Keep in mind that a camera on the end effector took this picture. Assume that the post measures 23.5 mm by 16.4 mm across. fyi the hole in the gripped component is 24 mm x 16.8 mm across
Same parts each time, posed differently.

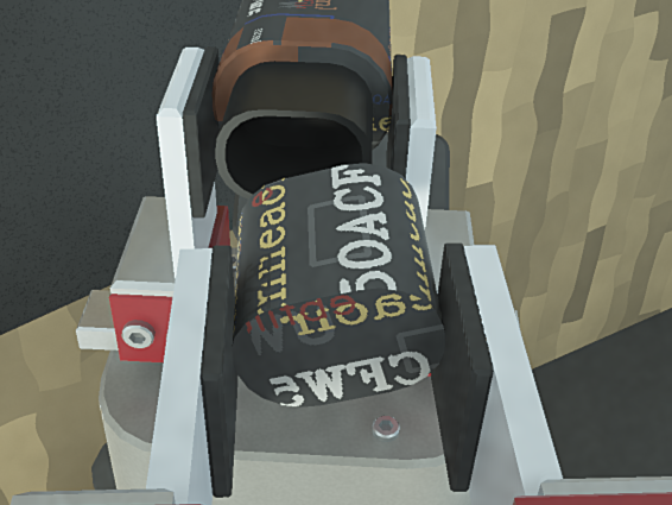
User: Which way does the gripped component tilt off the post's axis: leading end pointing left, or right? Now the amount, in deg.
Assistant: left, 6 deg

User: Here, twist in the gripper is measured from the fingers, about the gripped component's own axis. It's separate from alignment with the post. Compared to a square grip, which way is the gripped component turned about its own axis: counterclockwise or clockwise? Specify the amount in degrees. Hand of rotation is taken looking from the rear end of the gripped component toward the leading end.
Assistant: counterclockwise, 15 deg

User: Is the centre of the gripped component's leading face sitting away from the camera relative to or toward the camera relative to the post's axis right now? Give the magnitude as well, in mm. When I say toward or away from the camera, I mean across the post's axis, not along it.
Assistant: away, 4.4 mm

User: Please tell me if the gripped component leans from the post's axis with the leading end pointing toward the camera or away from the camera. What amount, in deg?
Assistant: toward, 4 deg

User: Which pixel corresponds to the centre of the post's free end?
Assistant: [293, 159]

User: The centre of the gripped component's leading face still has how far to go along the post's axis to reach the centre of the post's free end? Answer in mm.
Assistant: 8.7 mm

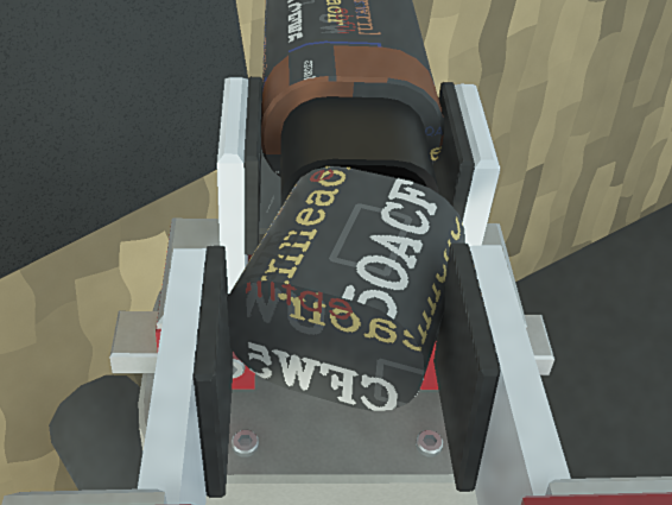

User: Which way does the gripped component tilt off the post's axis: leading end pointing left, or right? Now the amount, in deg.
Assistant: right, 21 deg

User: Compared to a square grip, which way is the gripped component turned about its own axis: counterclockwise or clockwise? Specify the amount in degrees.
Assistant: 0 deg

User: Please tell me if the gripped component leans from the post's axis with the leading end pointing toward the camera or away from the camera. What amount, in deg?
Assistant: away, 3 deg

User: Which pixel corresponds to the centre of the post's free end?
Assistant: [359, 204]

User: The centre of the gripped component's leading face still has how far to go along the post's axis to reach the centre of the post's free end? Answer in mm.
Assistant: 5.2 mm

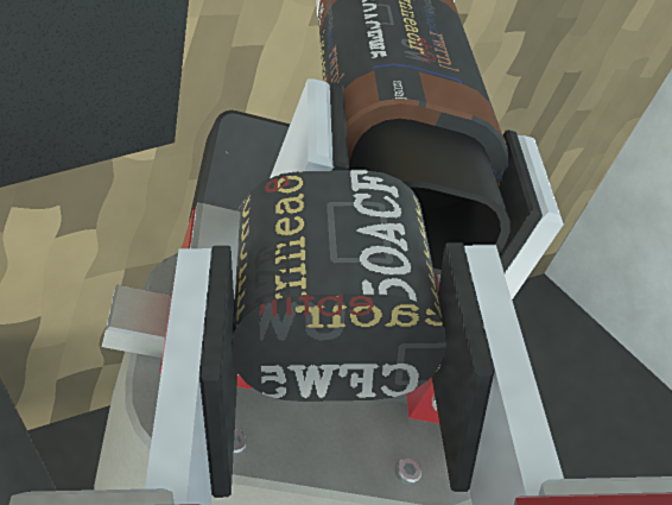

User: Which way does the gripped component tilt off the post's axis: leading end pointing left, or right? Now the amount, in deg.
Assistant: 0 deg

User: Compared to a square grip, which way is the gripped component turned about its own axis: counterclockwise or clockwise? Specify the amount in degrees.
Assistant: 0 deg

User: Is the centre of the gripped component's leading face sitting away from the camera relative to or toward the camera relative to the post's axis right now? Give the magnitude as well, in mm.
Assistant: toward, 7.3 mm

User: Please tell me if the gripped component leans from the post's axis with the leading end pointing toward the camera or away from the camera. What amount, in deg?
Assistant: 0 deg

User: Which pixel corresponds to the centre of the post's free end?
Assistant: [433, 230]

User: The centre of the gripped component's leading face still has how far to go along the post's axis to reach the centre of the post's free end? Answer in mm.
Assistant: 3.5 mm

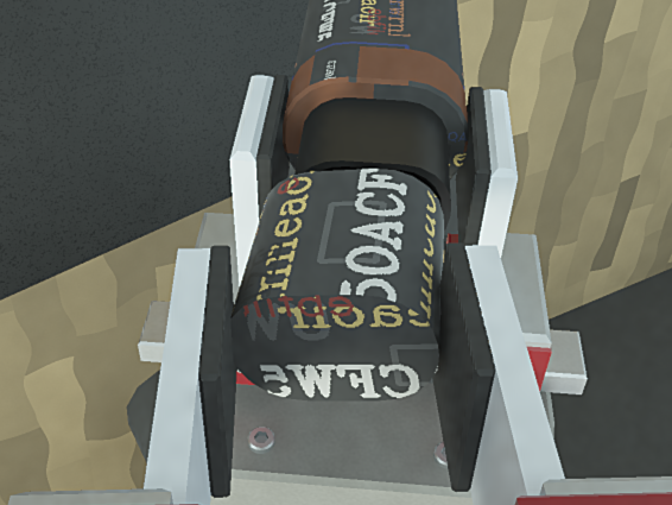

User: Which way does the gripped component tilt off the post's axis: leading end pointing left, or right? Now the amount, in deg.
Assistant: right, 3 deg

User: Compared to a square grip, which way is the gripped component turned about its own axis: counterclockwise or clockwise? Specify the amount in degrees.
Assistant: counterclockwise, 10 deg

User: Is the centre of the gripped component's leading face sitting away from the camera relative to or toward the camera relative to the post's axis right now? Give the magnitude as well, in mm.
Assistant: away, 0.4 mm

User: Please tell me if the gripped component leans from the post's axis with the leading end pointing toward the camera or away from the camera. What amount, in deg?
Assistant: 0 deg

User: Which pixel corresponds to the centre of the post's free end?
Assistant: [370, 207]

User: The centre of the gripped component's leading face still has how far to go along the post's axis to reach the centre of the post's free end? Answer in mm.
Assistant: 3.0 mm

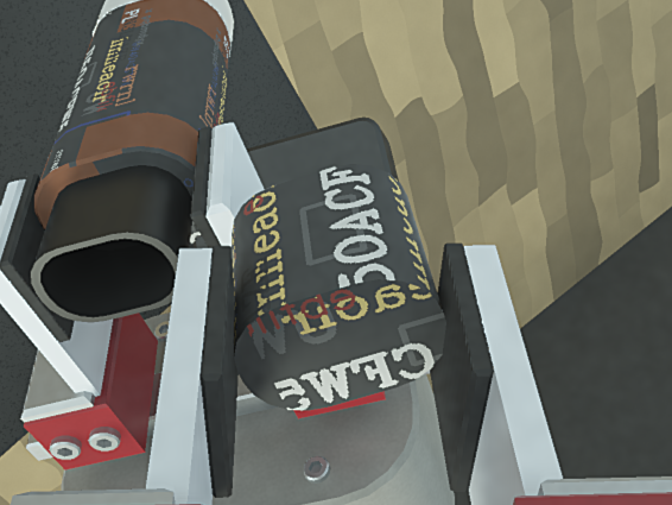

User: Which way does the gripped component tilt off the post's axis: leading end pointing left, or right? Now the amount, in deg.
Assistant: left, 3 deg

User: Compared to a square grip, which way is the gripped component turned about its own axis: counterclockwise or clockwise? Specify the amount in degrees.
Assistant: counterclockwise, 18 deg

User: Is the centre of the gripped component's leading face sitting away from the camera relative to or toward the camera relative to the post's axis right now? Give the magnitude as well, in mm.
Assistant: toward, 16.4 mm

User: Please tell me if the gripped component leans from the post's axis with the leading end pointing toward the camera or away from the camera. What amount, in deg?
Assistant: away, 3 deg

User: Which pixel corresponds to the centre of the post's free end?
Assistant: [108, 279]

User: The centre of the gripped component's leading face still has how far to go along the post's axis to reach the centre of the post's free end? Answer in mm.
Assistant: 2.3 mm
